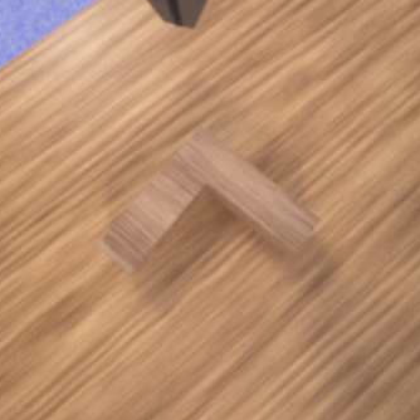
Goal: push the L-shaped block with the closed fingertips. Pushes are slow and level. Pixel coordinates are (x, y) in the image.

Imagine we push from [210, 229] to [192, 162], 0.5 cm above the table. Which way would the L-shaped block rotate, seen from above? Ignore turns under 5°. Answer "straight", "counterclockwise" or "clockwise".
clockwise
